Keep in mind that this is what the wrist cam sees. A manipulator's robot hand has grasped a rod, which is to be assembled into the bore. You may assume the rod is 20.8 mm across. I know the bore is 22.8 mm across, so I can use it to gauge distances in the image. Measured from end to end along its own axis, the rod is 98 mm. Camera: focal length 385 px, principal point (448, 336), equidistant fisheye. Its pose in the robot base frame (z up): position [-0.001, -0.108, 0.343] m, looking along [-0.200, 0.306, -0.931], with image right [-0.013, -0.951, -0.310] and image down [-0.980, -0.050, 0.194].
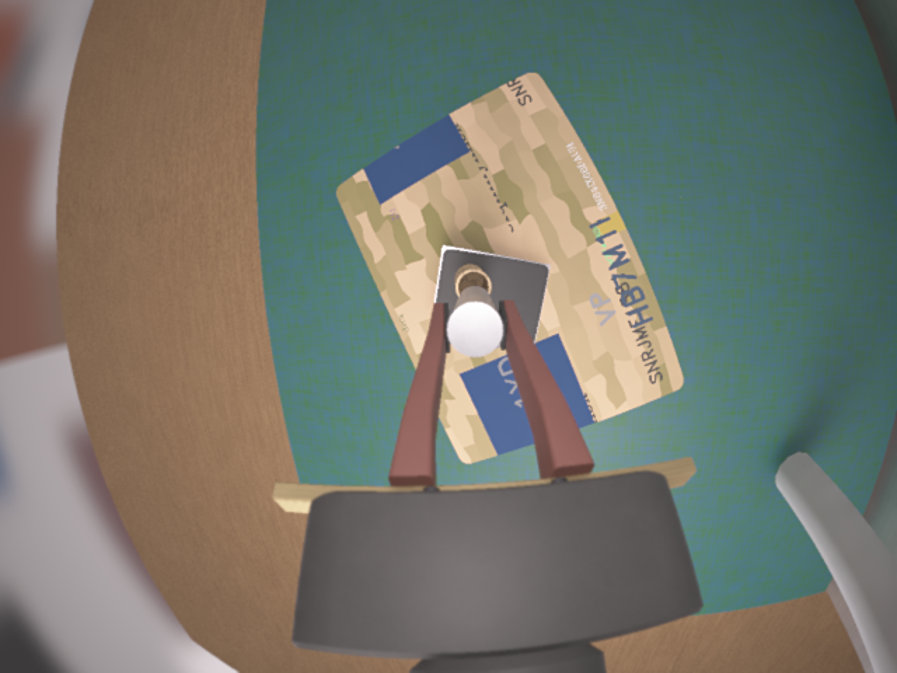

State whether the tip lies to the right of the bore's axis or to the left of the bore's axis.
left

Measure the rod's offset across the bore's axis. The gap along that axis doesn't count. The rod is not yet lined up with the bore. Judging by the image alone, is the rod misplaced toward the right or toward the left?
Toward the left

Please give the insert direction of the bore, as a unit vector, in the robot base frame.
[0.05, 0.31, -0.95]

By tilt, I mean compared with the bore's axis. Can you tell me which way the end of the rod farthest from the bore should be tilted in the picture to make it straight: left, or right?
Right

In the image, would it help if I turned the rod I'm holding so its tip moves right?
No

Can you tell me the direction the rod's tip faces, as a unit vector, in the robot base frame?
[-0.01, 0.25, -0.97]

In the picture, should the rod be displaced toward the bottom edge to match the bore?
No

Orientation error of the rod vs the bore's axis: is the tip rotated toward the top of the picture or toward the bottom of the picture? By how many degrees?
down, 3.5°
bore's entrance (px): (473, 287)
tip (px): (474, 302)
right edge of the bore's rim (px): (488, 287)
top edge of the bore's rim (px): (473, 271)
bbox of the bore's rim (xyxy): [458, 271, 488, 302]
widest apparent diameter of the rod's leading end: 33 px
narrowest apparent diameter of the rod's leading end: 33 px
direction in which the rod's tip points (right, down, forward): [0.07, -0.19, 0.98]

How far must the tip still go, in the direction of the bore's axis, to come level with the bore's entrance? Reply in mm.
Can't tell exactly from nearly end-on: roughly 32 to 62 mm. A look from the side would help.
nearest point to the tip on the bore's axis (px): (477, 296)
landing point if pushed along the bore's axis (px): (470, 292)
